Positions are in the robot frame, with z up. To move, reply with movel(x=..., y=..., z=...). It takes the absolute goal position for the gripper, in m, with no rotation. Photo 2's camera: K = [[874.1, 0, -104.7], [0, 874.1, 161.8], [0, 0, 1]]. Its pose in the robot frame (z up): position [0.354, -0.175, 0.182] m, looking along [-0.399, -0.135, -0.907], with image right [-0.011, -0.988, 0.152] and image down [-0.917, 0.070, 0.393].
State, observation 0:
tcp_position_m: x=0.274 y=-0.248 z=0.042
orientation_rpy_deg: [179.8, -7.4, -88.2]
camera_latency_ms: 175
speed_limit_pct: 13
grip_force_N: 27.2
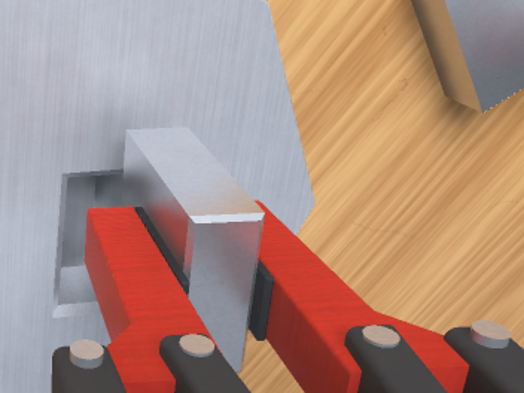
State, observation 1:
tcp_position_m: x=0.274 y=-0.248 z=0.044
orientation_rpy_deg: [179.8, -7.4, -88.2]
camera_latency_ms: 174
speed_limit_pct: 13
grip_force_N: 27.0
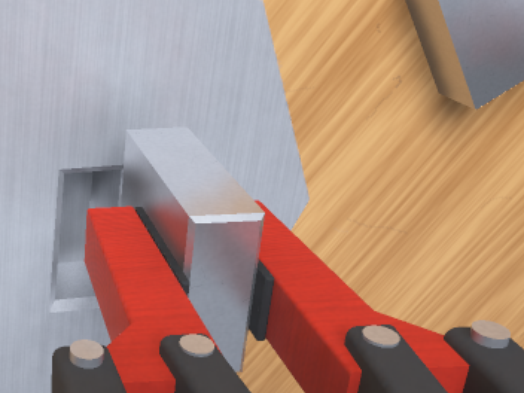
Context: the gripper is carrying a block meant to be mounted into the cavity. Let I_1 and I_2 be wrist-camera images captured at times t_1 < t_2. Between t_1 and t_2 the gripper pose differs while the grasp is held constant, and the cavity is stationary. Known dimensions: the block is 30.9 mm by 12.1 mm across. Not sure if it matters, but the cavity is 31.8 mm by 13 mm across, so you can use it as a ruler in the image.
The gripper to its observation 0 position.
movel(x=0.274, y=-0.248, z=0.042)
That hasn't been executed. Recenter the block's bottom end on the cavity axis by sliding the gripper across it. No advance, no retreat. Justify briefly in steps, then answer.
Now at x=0.274 y=-0.248 z=0.044
Move by x=-0.014 y=0.008 z=0.000
x: 0.274 - 0.014 = 0.260
y: -0.248 + 0.008 = -0.240
z: 0.044 + 0.000 = 0.044
=> movel(x=0.260, y=-0.240, z=0.044)
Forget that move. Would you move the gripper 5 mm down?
movel(x=0.274, y=-0.248, z=0.039)
